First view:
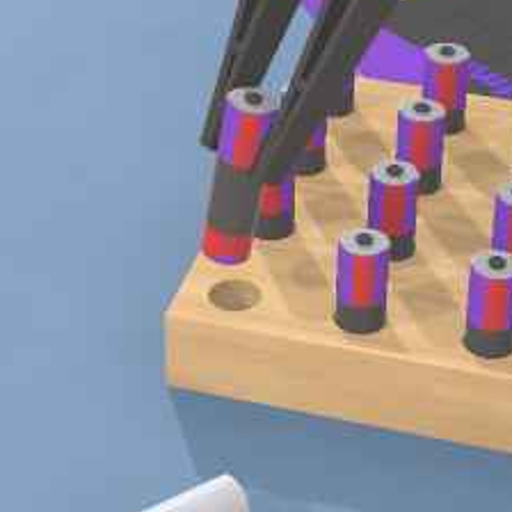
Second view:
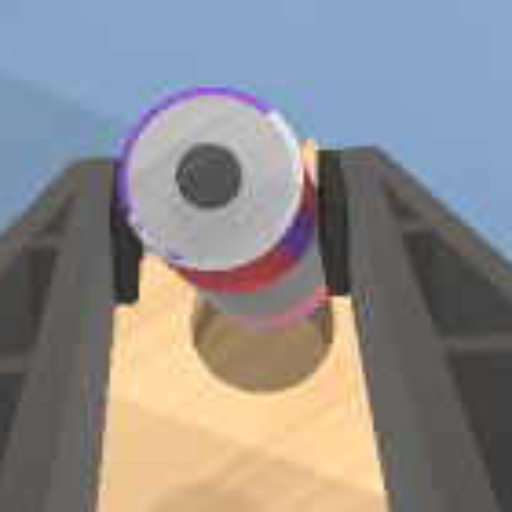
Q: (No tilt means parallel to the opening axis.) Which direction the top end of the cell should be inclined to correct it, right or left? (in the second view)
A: It should be inclined to the right.

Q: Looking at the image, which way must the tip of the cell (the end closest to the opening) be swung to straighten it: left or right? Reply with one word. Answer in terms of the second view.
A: left

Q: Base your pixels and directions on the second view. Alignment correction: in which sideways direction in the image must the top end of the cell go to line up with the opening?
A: Right

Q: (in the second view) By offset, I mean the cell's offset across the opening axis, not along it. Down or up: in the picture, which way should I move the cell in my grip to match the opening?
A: down

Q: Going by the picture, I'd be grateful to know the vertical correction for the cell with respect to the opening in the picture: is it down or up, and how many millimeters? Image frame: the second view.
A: Down, 3 mm

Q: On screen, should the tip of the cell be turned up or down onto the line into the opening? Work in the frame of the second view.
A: down

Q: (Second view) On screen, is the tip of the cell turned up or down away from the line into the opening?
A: up

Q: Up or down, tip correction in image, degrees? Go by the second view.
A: Down 6°
